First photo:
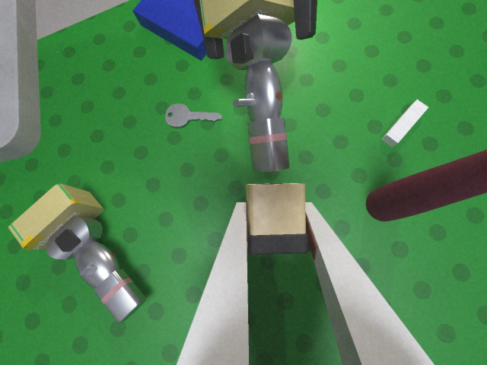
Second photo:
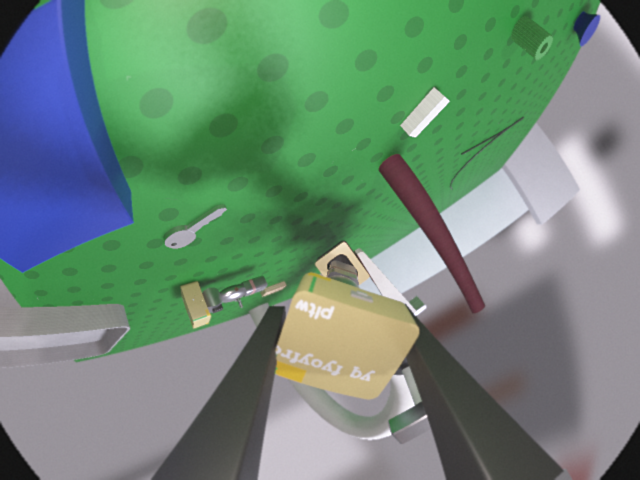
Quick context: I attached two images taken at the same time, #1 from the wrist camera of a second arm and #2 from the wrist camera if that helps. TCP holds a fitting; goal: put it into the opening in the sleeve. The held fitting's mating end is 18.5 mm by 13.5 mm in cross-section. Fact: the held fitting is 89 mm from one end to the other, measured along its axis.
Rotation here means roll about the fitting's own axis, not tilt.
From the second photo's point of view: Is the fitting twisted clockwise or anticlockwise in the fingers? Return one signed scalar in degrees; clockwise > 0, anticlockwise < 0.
+18.8
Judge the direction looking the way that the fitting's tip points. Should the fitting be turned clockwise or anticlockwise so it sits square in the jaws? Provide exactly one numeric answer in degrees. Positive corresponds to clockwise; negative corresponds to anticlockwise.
-18.8
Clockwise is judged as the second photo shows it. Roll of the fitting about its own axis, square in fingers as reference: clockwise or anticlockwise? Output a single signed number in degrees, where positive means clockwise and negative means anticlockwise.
+18.8
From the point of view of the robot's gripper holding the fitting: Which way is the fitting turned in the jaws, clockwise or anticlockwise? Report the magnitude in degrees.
18.8° clockwise
